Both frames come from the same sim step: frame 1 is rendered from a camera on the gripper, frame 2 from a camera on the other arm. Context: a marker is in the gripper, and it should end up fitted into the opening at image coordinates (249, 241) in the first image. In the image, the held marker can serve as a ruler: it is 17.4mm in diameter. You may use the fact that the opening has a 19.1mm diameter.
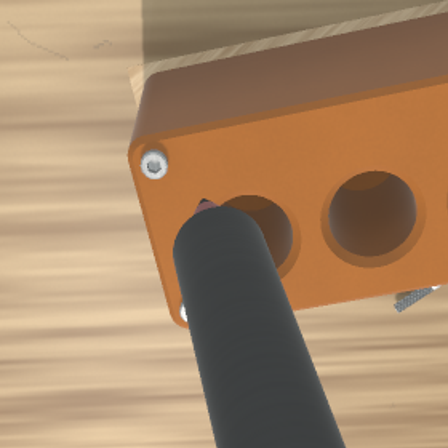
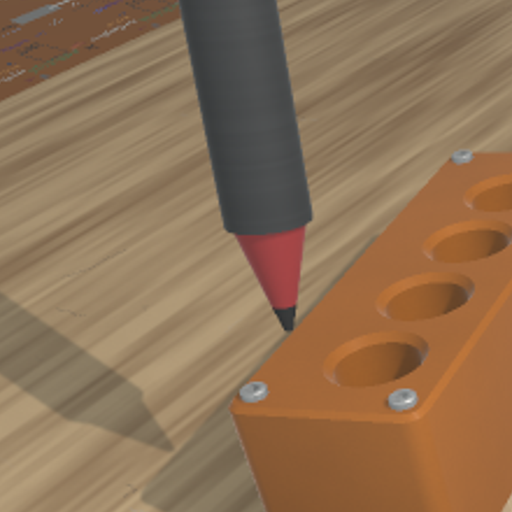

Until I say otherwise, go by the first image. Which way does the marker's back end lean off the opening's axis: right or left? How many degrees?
right, 9°

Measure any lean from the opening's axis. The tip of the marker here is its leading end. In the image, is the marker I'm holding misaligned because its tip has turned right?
No

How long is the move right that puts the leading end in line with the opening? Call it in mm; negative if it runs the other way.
10

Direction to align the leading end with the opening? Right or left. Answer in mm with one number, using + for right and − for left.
10

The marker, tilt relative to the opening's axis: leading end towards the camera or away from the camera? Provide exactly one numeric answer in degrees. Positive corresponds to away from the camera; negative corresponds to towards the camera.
1

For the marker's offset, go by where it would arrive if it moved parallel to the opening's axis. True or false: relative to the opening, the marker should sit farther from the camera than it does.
True
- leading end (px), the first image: (204, 202)
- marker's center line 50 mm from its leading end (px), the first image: (240, 321)
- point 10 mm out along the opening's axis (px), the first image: (249, 262)
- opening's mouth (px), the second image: (375, 358)
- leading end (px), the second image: (289, 330)
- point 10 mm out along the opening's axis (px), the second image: (364, 317)
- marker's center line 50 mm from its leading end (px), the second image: (243, 84)
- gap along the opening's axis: 10 mm
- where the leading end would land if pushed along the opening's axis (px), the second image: (301, 371)
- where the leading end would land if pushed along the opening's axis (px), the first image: (205, 183)

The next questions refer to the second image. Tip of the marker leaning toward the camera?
Yes
